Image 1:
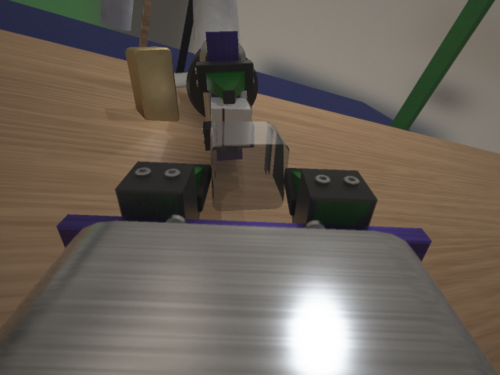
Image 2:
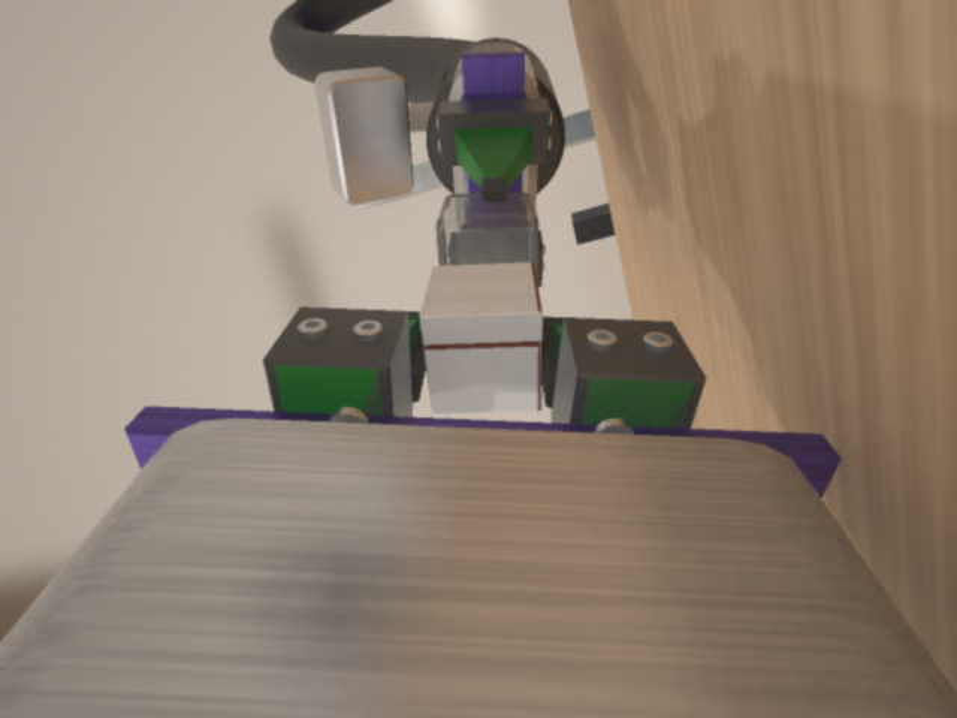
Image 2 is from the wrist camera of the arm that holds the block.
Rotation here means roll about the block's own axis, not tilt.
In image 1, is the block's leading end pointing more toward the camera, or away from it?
Toward
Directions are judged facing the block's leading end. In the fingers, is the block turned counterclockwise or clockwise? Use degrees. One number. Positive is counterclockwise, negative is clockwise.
-5
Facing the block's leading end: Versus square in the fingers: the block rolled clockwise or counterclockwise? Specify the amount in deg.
Clockwise, 5°
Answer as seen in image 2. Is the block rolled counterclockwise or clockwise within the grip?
Counterclockwise
